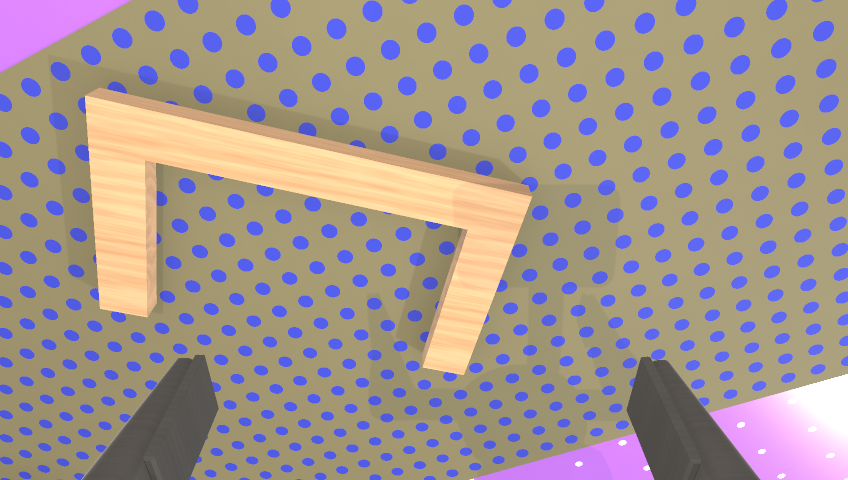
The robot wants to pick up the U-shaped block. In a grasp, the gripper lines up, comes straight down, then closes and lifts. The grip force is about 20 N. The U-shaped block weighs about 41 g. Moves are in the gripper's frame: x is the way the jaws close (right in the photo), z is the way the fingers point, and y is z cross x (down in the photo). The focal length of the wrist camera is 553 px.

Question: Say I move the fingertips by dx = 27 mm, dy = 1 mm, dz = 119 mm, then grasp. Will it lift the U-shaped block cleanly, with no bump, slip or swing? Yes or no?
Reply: No
